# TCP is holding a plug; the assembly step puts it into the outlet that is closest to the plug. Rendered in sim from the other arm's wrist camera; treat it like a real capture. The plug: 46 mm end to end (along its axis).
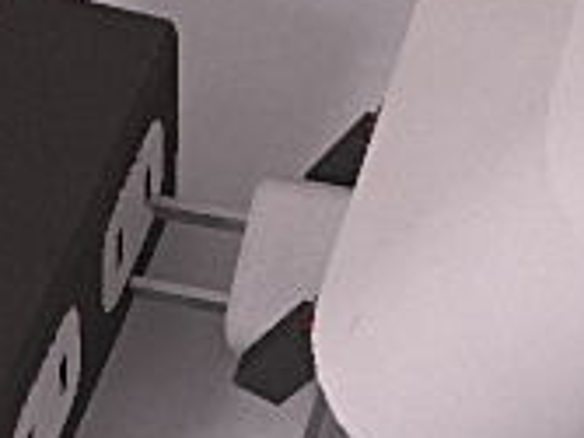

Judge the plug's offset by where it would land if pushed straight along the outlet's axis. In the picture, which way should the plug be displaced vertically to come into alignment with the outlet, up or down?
Up
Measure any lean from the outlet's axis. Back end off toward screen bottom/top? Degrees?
Toward screen top, 4°
